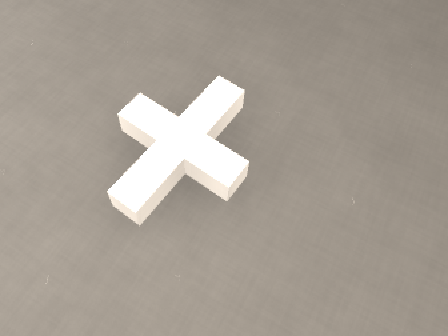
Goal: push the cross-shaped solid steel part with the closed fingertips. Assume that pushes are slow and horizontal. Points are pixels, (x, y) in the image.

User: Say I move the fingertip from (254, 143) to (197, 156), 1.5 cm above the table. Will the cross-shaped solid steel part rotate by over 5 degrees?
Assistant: Yes.
